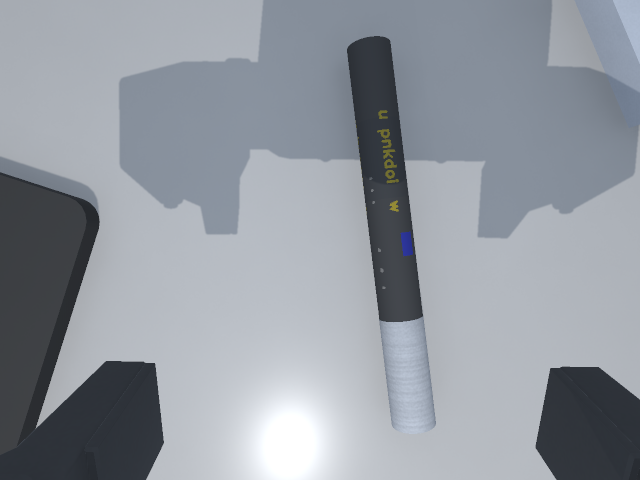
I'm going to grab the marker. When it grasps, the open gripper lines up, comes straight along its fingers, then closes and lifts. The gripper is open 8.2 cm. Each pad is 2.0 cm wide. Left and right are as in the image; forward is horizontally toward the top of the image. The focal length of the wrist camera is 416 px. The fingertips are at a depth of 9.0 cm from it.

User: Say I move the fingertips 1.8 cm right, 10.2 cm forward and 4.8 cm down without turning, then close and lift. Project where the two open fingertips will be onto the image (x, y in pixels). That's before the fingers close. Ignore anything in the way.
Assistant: (269, 30) and (520, 34)

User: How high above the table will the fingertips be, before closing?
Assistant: 2.5 cm

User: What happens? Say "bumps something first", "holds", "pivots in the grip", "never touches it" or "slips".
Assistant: never touches it

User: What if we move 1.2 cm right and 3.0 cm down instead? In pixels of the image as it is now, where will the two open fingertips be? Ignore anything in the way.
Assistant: (242, 359) and (526, 363)

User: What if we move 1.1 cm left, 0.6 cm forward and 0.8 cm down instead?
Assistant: (125, 362) and (474, 367)

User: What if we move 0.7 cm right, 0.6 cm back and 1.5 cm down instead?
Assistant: (212, 403) and (536, 407)

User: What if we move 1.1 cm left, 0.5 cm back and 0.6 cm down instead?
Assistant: (121, 411) and (476, 416)

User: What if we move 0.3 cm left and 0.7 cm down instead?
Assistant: (160, 390) and (513, 395)
